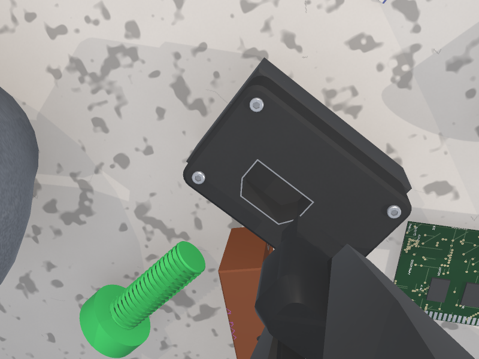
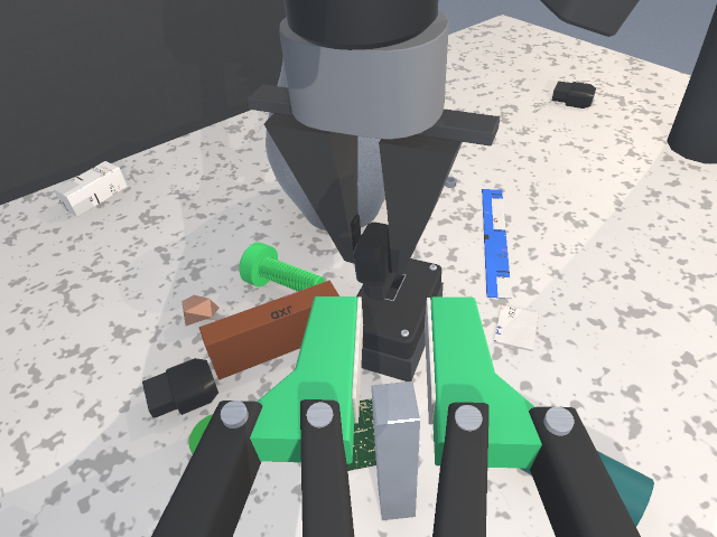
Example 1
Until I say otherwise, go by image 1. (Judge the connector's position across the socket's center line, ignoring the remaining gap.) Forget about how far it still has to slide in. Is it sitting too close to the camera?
No

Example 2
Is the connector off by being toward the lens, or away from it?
Away from the lens, 9 mm.

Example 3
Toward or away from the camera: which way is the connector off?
Away from the camera

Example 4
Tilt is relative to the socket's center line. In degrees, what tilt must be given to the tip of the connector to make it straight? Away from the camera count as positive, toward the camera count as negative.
+3°

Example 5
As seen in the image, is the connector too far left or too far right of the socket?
Too far right
